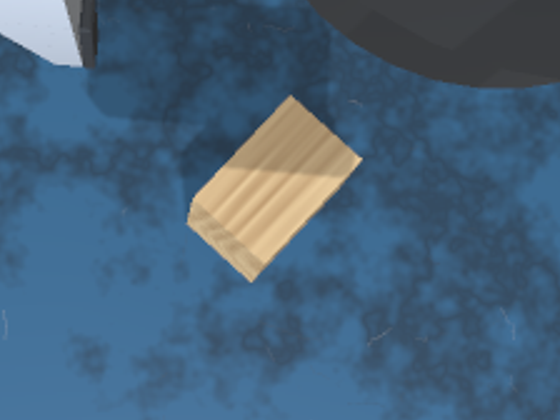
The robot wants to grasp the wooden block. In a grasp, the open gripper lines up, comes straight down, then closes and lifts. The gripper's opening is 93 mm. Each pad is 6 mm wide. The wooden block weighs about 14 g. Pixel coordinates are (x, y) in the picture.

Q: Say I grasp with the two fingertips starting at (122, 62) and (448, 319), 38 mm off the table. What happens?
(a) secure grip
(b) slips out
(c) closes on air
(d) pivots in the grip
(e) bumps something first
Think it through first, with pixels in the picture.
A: Way in: clear.
Between the pads: nothing. They close 6 mm short of it.
Answer: c
